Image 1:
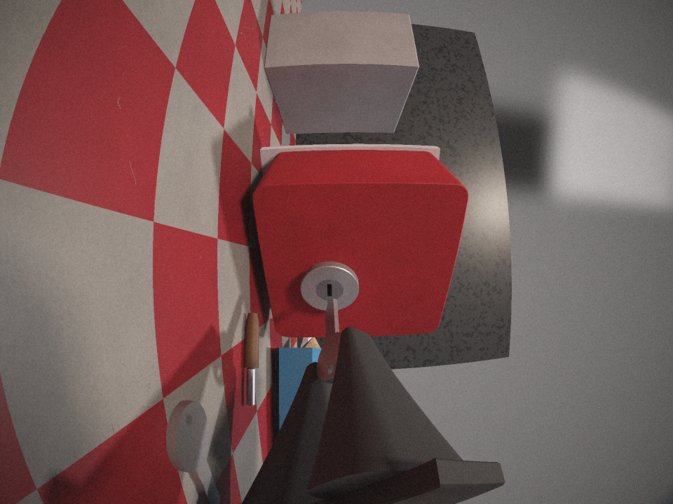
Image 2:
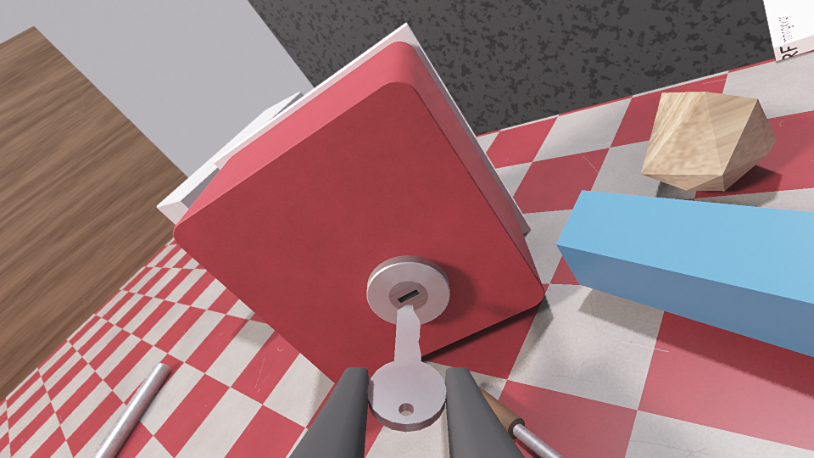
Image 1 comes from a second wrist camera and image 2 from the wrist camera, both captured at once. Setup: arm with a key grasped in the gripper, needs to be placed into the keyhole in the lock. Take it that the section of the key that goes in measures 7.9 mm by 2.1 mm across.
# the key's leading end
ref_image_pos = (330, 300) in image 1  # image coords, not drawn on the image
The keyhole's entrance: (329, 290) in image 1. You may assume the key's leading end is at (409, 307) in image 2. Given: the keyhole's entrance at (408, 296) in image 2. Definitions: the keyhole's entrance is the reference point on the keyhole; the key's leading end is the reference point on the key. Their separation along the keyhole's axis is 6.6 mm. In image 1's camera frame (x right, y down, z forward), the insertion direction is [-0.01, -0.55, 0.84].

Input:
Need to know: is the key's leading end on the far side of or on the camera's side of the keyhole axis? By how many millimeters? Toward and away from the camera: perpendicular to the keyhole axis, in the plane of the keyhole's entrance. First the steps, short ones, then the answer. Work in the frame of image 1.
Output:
Image 1: leading end at (330, 300), keyhole at (329, 290)
Image 2: leading end at (409, 307), keyhole at (408, 296)
Let g be the gap along the axis, d the offset away from image 1's camera, and s the offset to the right in image 1
s ≈ 0.6 mm
In image 1 it looks 4.8 mm out along the axis: 0.65 g + 0.76 d = 4.8
In image 2 it looks 3.7 mm out along the axis: 0.66 g - 0.39 d - 0.64 s = 3.7
Solving: g = 6.6 mm, d = 0.7 mm
=> Far side, 0.7 mm
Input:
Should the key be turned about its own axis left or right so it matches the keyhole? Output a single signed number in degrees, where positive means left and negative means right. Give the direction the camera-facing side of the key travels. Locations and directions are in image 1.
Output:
+33
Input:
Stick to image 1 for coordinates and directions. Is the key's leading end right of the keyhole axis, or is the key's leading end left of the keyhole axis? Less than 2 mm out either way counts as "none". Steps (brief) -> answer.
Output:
Leading end at (330, 300), keyhole at (329, 290)
Gap along the axis ≈ 6.6 mm
Pushed straight in, it lands at (330, 291)
Its miss has a component of 1.1 px right
Scale that way ≈ 1.99 px/mm
Offset = 1.1 / 1.99 = 0.6 mm
=> none
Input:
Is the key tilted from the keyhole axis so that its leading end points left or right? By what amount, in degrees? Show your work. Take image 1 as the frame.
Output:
Leading end at (330, 300)
30 mm back along its center line: (332, 347)
If it were straight, that would be at (330, 347)
The difference has a component of 2.6 px right
At about 2.4 px/mm, that's 2.6 / 2.4 = 1.1 mm
Its tail end leans asin(1.1 / 30) = 2° that way, so its leading end points left
=> Left, 2°
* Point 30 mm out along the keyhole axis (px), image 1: (328, 334)
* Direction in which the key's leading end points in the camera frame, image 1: [-0.05, -0.55, 0.84]
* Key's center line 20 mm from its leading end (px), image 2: (408, 351)
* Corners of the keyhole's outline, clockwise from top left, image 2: (397, 298), (416, 289), (420, 293), (400, 303)
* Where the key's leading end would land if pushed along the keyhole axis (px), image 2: (409, 294)
